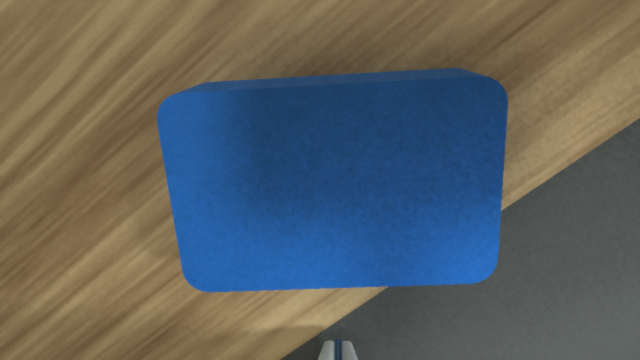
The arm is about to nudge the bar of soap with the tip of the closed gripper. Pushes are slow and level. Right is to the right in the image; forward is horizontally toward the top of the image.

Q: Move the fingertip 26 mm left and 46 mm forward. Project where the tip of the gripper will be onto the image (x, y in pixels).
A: (249, 226)

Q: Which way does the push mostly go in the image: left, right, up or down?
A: up

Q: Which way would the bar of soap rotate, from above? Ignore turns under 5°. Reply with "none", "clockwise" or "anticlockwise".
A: clockwise

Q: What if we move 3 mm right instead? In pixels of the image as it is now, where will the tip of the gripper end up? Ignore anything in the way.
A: (348, 358)
